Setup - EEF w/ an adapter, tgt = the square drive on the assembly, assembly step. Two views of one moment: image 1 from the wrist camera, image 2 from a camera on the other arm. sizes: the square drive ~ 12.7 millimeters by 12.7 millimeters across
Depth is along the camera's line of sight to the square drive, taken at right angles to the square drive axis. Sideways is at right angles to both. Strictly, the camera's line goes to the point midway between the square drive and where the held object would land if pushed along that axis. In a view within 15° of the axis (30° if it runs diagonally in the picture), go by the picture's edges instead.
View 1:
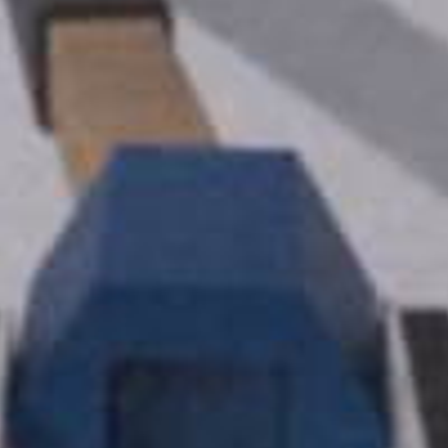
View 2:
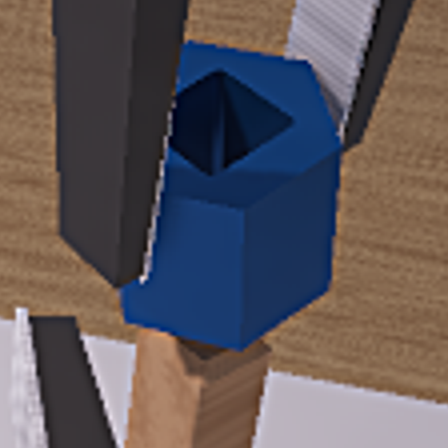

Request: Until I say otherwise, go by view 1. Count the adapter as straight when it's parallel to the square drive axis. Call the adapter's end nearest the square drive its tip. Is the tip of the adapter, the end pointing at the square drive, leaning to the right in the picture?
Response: Yes
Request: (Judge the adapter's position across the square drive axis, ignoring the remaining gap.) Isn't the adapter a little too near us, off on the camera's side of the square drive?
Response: Yes
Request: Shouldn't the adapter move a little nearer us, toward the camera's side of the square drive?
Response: No
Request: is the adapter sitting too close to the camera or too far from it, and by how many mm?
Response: too close to the camera, 1 mm
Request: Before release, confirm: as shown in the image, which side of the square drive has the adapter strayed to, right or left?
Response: Right
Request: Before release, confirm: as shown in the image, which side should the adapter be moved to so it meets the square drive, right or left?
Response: Left
